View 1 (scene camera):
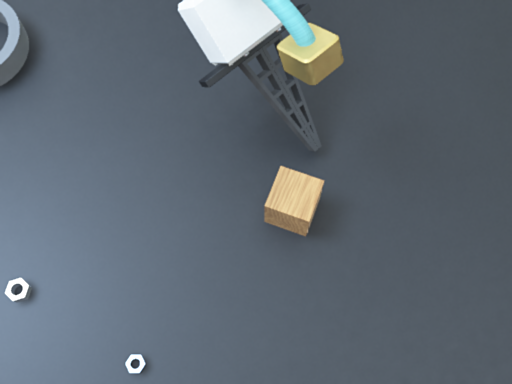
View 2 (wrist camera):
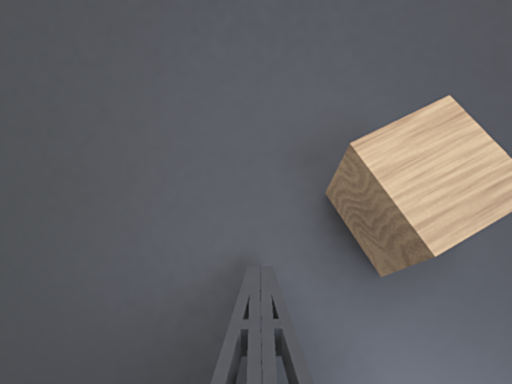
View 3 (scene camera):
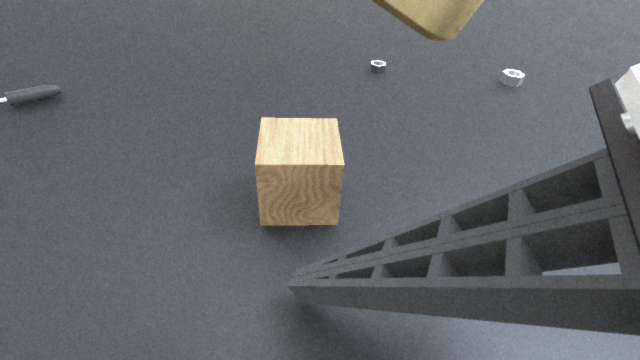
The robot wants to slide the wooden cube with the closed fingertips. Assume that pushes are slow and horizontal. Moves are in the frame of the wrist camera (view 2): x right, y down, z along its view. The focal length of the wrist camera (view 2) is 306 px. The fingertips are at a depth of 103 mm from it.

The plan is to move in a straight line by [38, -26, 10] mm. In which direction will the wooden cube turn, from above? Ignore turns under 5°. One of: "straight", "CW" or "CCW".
CW

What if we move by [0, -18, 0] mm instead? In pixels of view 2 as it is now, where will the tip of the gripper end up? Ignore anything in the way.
[260, 224]

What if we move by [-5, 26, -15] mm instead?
[242, 382]

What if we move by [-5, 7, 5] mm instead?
[244, 293]
